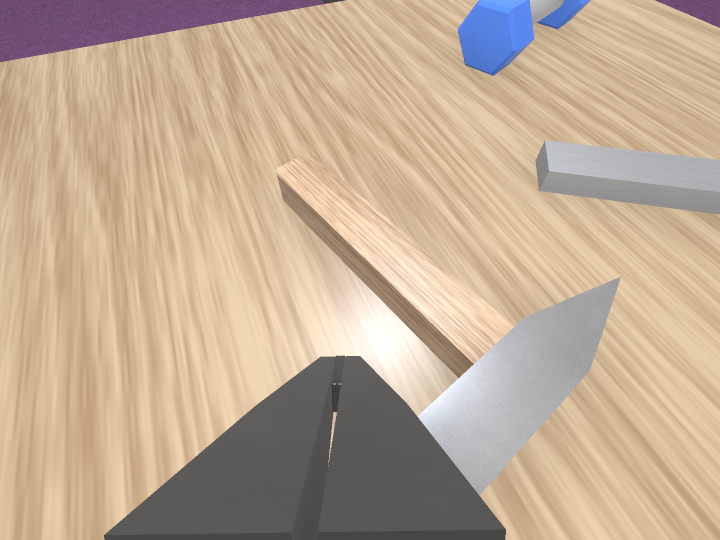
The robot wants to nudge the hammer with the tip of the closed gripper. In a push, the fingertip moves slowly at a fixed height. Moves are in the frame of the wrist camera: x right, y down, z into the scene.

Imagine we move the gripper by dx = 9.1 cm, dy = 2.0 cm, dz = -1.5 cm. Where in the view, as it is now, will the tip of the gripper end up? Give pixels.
[547, 423]

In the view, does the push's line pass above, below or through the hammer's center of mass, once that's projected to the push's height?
Below it

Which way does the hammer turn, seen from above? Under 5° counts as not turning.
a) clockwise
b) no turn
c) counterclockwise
c

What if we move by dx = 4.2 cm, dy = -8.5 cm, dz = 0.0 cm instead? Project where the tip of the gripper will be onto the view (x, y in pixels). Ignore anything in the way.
[428, 190]
